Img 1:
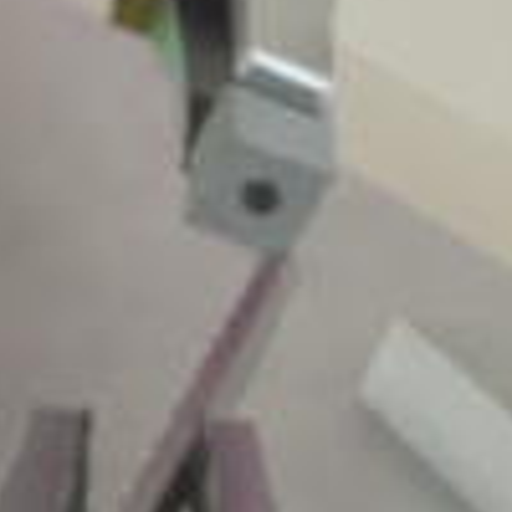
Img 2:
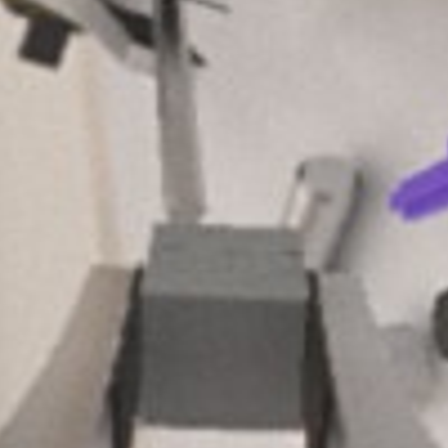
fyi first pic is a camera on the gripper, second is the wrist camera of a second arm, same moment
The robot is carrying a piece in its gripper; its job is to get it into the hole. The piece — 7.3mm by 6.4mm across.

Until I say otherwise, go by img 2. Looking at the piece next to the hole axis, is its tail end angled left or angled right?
Left
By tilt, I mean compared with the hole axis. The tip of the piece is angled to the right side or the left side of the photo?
It is angled to the right side.
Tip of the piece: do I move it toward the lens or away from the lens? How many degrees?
Toward the lens, 17°
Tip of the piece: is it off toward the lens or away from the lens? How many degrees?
Away from the lens, 17°
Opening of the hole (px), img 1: x=260, y=200
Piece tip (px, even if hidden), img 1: x=279, y=269
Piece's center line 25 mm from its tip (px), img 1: x=240, y=343
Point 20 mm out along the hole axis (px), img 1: x=260, y=271
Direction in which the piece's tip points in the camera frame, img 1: [0.26, -0.35, 0.90]
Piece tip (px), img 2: x=185, y=213
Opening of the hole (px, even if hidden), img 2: x=225, y=286
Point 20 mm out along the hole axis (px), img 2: x=227, y=233
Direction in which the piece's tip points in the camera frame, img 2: [0.11, 0.53, -0.84]
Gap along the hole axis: 27.7 mm
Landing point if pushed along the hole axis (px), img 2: x=176, y=283
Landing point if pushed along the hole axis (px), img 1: x=277, y=169
